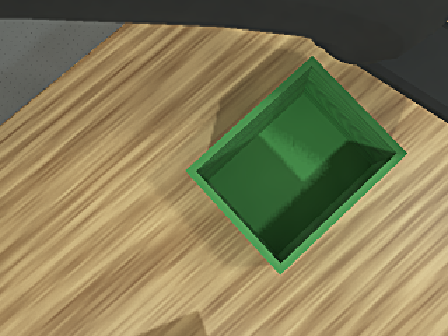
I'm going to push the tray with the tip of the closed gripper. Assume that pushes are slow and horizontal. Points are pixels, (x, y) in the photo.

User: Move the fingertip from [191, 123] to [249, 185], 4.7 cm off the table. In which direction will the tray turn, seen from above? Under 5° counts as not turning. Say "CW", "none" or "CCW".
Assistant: CCW
